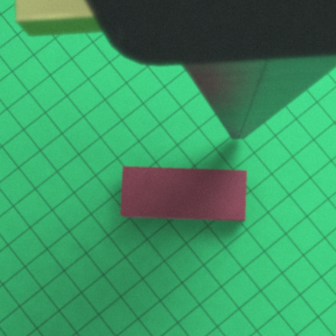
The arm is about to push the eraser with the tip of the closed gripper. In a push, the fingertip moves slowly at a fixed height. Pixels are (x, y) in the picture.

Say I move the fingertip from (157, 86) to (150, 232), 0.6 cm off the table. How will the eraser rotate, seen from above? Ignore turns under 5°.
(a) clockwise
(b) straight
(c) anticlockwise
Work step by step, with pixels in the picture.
In the picture, it goes mostly down.
The center of mass is at (185, 194).
The push's line passes left of the center of mass.
Pushing down, left of the center of mass, turns it counterclockwise.
Answer: c
